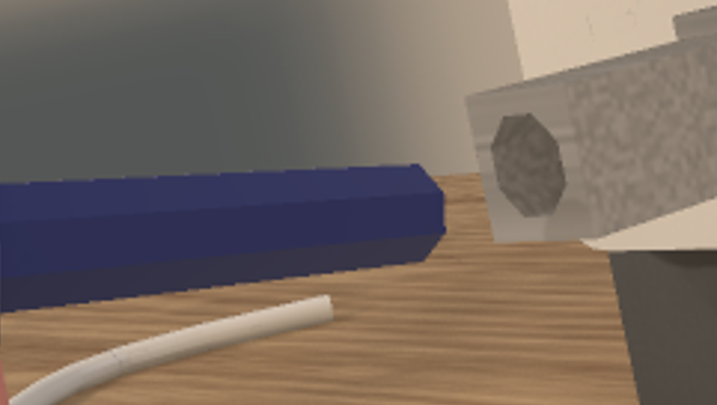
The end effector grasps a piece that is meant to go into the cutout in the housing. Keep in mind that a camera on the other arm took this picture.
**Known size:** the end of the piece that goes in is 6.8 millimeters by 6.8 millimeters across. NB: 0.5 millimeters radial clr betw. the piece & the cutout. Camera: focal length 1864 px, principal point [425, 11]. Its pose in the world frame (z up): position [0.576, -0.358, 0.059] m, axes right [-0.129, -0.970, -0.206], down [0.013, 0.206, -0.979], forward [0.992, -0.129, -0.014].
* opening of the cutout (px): [527, 165]
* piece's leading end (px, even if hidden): [409, 213]
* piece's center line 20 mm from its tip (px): [222, 228]
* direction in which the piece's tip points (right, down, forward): [0.57, 0.04, 0.82]
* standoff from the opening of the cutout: 12.0 mm
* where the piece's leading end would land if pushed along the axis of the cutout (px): [534, 174]
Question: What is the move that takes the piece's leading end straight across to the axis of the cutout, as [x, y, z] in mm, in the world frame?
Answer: [0.4, 0.3, 0.7]
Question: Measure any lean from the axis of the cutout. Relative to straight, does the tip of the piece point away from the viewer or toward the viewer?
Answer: away
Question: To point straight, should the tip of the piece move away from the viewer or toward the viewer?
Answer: toward
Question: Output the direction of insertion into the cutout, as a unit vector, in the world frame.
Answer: [0.51, -0.86, 0.00]
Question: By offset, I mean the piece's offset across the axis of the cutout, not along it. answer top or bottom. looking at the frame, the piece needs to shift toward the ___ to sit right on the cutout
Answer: top
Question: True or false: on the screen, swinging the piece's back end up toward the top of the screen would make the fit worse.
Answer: True
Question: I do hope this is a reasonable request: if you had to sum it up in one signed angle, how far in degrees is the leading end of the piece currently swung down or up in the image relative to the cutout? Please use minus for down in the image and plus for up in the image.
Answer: -7°
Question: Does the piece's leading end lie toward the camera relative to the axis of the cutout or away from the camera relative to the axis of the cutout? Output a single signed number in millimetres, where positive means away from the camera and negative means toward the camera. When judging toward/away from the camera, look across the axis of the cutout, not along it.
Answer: -0.4
